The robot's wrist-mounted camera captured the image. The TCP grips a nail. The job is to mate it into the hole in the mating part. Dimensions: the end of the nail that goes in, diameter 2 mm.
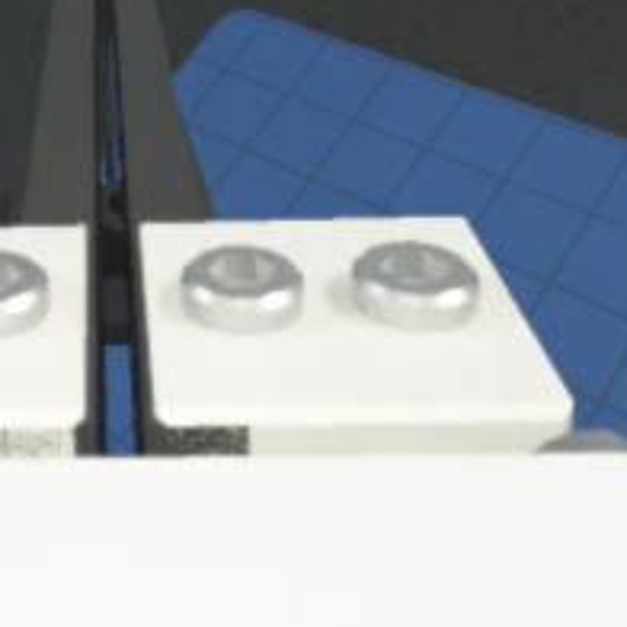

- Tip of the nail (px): (111, 184)
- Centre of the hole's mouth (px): (121, 202)
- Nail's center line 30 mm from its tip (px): (105, 48)
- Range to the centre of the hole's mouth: 18.7 cm
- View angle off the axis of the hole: 34°
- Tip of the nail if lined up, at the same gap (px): (121, 178)
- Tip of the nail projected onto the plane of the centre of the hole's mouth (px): (111, 209)
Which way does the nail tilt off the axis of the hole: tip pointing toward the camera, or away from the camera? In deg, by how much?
0°
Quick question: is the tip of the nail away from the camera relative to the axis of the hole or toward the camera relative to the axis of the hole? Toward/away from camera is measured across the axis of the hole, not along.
Toward
